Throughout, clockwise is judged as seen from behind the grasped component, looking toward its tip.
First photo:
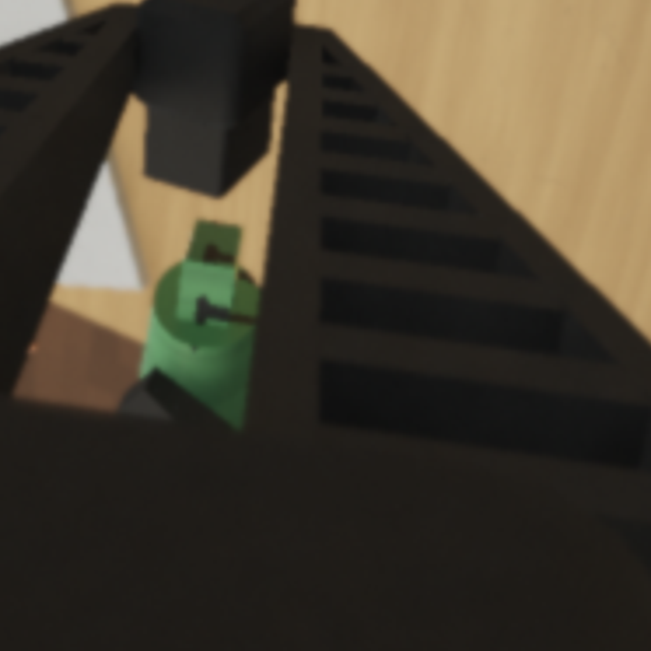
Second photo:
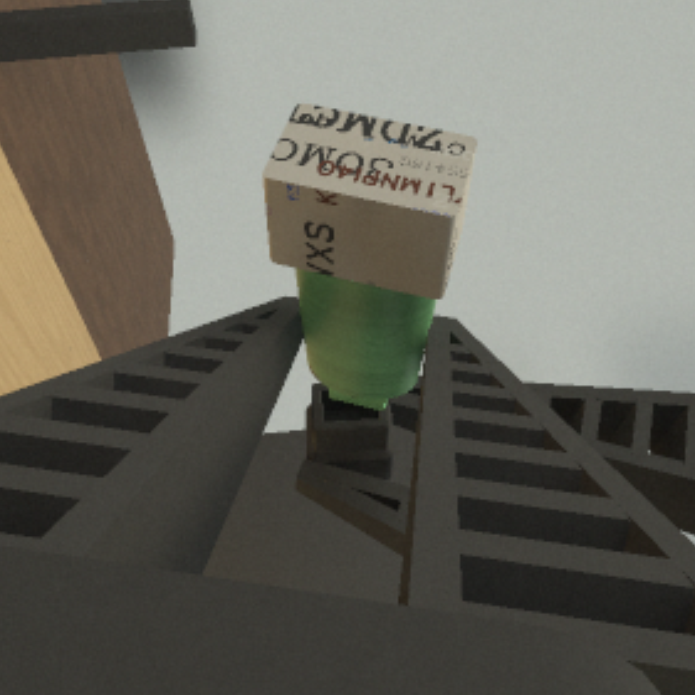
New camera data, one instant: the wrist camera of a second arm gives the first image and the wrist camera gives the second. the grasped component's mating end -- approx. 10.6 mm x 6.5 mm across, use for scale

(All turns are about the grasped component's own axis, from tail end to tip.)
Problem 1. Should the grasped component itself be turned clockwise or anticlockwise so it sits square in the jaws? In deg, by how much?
7° anticlockwise
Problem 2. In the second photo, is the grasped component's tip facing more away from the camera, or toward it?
away
